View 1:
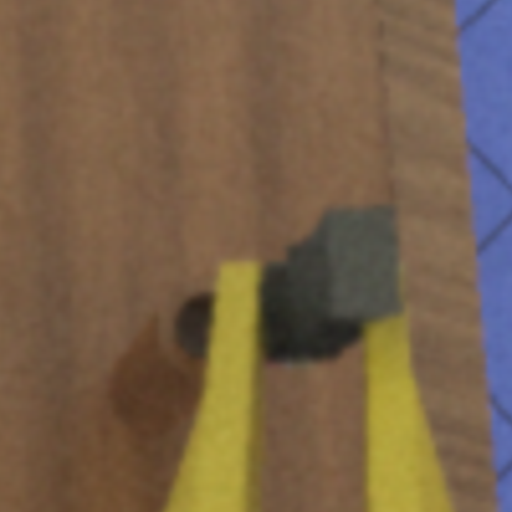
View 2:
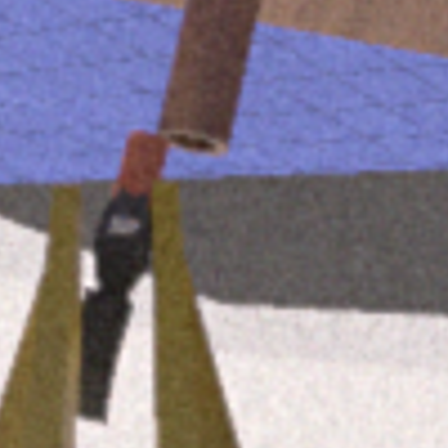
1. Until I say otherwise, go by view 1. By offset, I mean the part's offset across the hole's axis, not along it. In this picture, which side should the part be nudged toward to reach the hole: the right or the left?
It should be nudged toward the left.
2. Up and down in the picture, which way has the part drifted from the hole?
Down
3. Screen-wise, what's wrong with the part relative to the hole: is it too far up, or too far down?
It's too far down on the screen.
